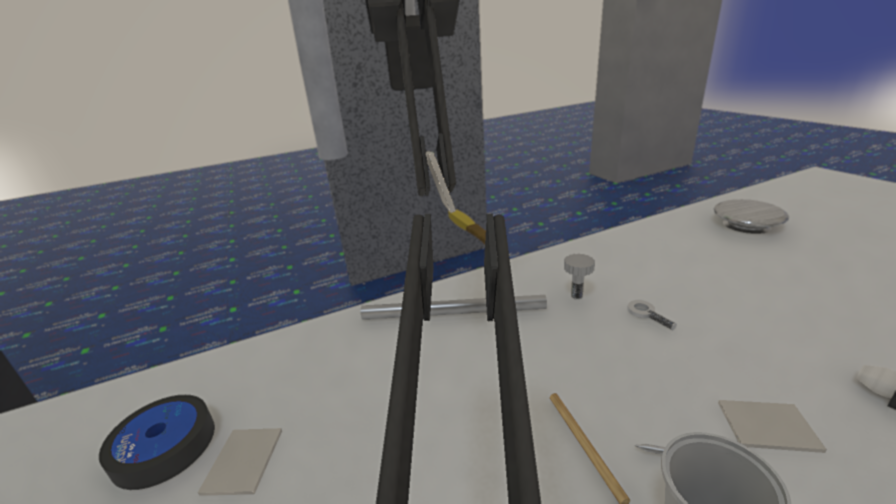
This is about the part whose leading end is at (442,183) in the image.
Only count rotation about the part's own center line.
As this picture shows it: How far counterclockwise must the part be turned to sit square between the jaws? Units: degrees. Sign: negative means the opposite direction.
-15
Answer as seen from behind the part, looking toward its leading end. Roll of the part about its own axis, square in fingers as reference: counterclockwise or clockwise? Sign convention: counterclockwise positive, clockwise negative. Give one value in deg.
-15
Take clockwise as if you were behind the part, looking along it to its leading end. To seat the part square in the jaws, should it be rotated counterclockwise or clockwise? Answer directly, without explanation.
Counterclockwise
